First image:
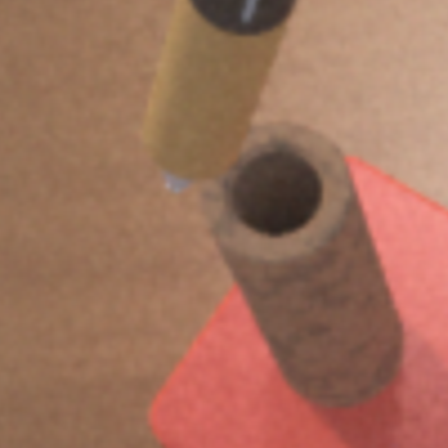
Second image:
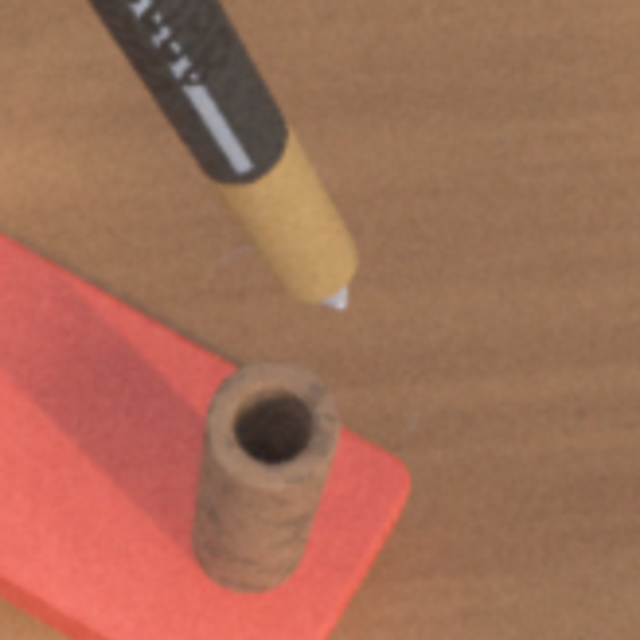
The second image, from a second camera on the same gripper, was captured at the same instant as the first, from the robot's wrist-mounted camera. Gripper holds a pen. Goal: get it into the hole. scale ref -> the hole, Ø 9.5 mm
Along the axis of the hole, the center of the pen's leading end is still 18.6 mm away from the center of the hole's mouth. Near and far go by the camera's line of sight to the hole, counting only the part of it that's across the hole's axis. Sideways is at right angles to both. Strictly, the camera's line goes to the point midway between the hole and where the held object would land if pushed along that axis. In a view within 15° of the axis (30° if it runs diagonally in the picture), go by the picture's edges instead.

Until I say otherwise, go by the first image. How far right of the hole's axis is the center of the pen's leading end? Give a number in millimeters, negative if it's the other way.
-8.8
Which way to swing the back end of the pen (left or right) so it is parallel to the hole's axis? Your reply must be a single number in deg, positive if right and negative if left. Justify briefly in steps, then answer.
Lower end at (175, 188)
30 mm back along its center line: (218, 54)
If it were straight, that would be at (104, 50)
The difference has a component of 102.4 px right
At about 12.06 px/mm, that's 102.4 / 12.06 = 8.5 mm
Its back end leans asin(8.5 / 30) = 16° that way, so its lower end points left
So: -16
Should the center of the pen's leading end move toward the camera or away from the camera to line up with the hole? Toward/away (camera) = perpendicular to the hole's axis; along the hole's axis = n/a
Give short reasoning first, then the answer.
The first image: lower end at (175, 188), hole at (276, 190)
The second image: lower end at (341, 304), hole at (273, 423)
Let g be the gap along the axis, d the offset away from the first image's camera, and s the offset to the right in the first image
s ≈ -8.8 mm
In the first image it looks 3.7 mm out along the axis: 0.41 g + 0.91 d + 0.04 s = 3.7
In the second image it looks 14.2 mm out along the axis: 0.33 g - 0.74 d - 0.58 s = 14.2
Solving: g = 18.7 mm, d = -4.0 mm
So: away
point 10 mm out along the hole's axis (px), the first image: (259, 152)
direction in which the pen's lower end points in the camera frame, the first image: [-0.31, 0.26, 0.91]
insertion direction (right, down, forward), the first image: [0.00, 0.27, 0.96]
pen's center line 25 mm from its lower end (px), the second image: (287, 216)
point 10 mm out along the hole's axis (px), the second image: (279, 394)
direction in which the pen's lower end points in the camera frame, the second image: [0.31, 0.22, 0.93]
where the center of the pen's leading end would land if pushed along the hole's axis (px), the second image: (325, 364)
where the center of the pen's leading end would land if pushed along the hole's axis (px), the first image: (211, 258)
